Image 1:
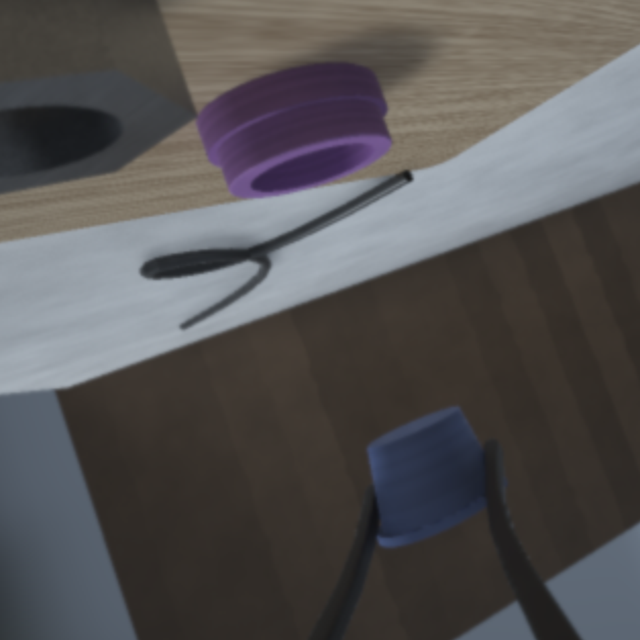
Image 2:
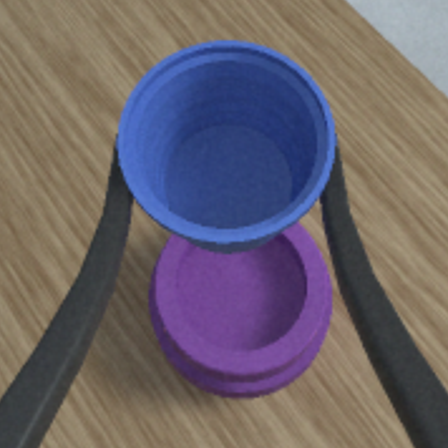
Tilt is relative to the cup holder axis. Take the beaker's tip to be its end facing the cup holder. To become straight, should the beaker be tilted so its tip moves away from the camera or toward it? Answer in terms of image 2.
It should be tilted so its tip moves toward the camera.

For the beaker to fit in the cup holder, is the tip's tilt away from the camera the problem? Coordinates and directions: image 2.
Yes

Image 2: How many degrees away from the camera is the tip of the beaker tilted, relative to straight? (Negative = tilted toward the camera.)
3°

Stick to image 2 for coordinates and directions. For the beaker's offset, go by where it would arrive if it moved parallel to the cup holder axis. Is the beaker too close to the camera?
Yes.

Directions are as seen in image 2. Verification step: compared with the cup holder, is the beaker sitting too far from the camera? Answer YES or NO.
NO

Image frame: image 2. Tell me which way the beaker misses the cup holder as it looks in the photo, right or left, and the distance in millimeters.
Left, 2.5 millimeters

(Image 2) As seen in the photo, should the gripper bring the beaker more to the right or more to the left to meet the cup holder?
It should bring it more to the right.

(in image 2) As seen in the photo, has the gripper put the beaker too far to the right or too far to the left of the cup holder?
It has put it too far to the left.
